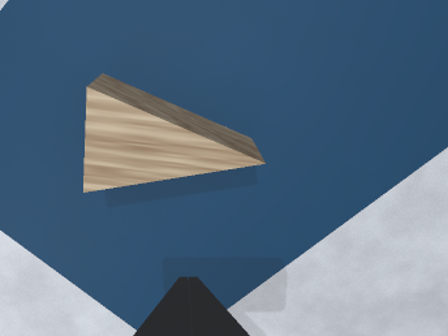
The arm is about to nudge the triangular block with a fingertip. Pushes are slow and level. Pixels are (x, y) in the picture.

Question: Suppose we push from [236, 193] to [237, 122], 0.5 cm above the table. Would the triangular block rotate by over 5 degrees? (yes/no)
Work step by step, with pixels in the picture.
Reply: In the picture, it goes mostly up.
The center of mass is at [148, 137]. Projected to the push's height, it's at [150, 129].
The push's line passes right of the center of mass.
Pushing up, right of the center of mass, turns it counterclockwise.
Answer: yes
